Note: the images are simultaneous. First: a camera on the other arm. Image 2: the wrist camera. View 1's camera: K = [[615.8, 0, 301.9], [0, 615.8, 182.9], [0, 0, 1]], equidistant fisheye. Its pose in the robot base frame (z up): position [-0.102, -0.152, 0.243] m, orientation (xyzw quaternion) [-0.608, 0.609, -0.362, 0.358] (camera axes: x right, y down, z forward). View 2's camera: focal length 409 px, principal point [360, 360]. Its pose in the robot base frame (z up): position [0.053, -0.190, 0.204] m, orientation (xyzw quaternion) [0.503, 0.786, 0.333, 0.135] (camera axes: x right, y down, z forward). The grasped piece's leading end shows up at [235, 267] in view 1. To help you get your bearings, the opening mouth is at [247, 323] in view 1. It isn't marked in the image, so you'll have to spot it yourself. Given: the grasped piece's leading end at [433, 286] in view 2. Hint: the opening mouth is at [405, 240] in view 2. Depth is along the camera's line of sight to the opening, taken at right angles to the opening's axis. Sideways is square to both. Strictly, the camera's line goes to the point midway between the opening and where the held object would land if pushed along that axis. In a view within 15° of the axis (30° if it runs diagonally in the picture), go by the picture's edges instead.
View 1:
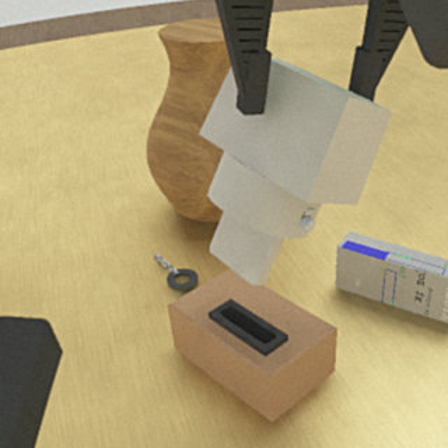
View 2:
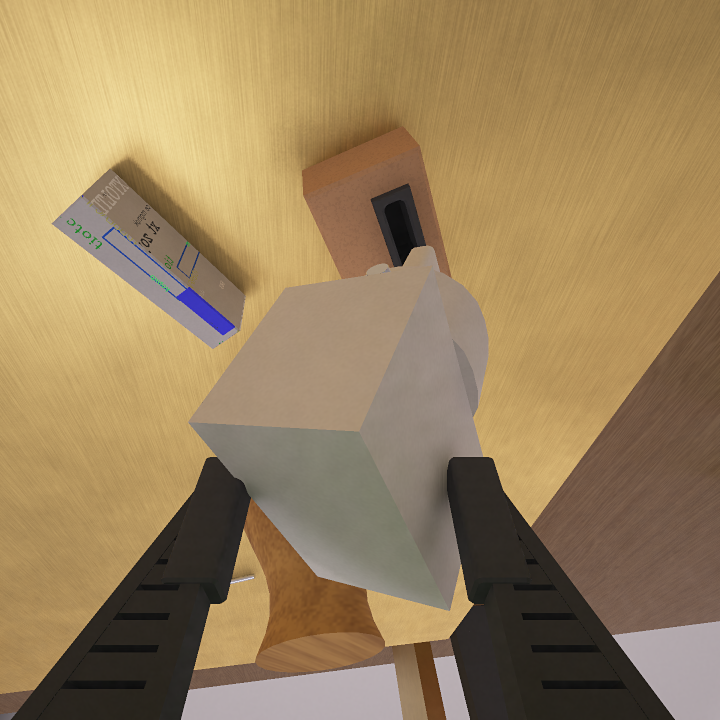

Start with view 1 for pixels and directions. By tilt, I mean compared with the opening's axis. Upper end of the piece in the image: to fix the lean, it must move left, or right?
left

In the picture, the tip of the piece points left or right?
left
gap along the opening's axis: 0.030 m
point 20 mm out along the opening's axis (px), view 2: [417, 267]

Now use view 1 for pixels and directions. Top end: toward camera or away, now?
away

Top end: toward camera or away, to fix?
toward
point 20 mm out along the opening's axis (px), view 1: [244, 286]

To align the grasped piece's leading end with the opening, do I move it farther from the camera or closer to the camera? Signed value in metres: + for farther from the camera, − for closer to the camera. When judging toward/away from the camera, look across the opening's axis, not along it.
0.000
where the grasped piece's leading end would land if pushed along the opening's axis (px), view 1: [239, 322]
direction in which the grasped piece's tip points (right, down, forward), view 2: [0.34, -0.65, 0.68]
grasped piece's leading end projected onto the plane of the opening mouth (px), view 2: [412, 244]
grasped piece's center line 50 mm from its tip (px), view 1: [283, 154]

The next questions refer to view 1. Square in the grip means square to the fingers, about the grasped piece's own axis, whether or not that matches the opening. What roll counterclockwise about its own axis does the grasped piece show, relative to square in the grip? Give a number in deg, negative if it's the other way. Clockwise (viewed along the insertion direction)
21
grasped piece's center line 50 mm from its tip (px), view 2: [385, 399]

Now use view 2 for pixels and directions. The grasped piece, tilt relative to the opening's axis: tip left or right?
right

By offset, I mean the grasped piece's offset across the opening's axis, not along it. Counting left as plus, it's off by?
-2 mm

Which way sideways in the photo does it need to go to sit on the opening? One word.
left
